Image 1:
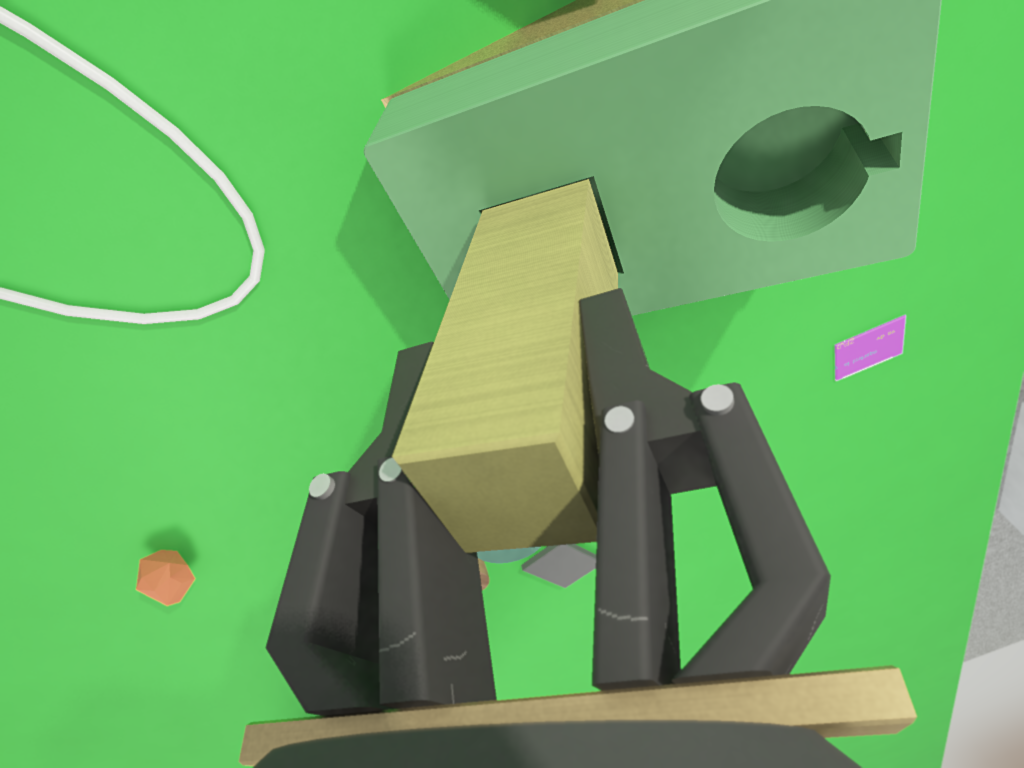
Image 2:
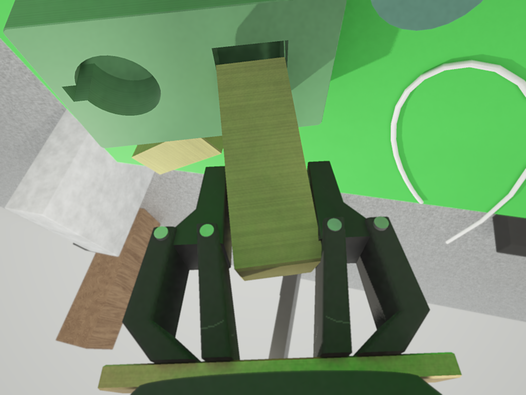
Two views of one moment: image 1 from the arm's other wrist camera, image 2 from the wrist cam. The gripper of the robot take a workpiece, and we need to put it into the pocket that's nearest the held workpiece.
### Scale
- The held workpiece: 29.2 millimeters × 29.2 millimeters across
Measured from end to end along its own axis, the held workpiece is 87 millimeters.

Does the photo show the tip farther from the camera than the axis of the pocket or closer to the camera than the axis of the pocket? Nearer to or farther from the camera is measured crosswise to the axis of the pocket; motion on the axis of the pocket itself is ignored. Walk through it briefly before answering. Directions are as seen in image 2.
Image 2: tip at [252, 83], pocket at [252, 74]
Image 1: tip at [552, 241], pocket at [553, 243]
Let g be the gap along the axis, d the offset away from image 2's camera, and s the offset to the right in image 2
s ≈ -0.7 mm
In image 2 it looks 3.8 mm out along the axis: 0.67 g + 0.74 d = 3.8
In image 1 it looks -0.3 mm out along the axis: 0.58 g - 0.74 d + 0.34 s = -0.3
Solving: g = 3.0 mm, d = 2.4 mm
Answer: farther
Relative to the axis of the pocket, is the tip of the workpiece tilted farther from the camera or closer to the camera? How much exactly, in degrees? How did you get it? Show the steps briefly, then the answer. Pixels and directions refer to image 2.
Tip at [252, 83]
50 mm back along its center line: [265, 180]
If it were straight, that would be at [263, 176]
The difference has a component of 5.5 px farther from the camera
At about 1.23 px/mm, that's 5.5 / 1.23 = 4.5 mm
Its back end leans asin(4.5 / 50) = 5° that way, so its tip points closer to the camera
Answer: 5° closer
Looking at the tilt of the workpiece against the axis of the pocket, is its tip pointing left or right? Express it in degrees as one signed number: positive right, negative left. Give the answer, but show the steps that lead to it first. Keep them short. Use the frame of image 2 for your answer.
Tip at [252, 83]
50 mm back along its center line: [265, 180]
If it were straight, that would be at [263, 176]
The difference has a component of 1.2 px right
At about 2.49 px/mm, that's 1.2 / 2.49 = 0.5 mm
Its back end leans asin(0.5 / 50) = 1° that way, so its tip points left
Answer: -1
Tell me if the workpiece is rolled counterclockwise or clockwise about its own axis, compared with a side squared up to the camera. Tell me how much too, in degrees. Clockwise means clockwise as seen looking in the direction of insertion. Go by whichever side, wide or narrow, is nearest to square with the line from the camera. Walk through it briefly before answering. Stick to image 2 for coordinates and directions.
Across its tip, its midline runs from [223, 87] to [281, 80]
Square to the camera, that would run from [223, 87] to [281, 79]
So it's rolled about 2° clockwise
Answer: 2° clockwise
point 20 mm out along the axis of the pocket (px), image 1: [549, 288]
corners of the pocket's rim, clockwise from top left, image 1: [478, 210], [593, 175], [624, 273], [520, 298]
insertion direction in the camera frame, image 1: [0.10, -0.74, 0.66]
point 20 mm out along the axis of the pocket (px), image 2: [256, 107]
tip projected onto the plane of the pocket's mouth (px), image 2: [251, 79]
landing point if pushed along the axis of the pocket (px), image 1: [552, 235]
